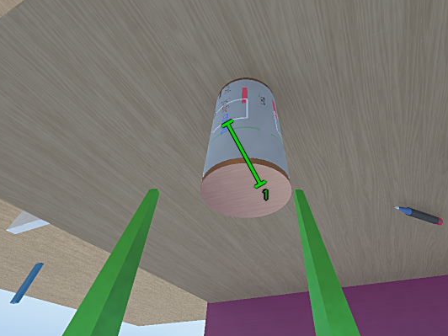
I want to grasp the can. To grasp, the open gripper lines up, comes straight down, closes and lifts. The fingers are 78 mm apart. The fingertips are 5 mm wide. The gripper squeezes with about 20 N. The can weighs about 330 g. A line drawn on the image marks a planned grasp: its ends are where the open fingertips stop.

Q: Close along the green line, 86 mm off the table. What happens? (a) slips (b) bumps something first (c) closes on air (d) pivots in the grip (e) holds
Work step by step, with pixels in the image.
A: Open fingertips: (227, 123) and (260, 184)
Way in: clear.
The fingers overlap it by 36 mm from their tips.
Width at the pads: 65 mm
Once gripped, the pads press on it head-on.
Weight: about 330 g
Center of mass: (245, 139), 1 mm horizontally from the middle of where it's gripped
The pads can hold that.
Answer: e
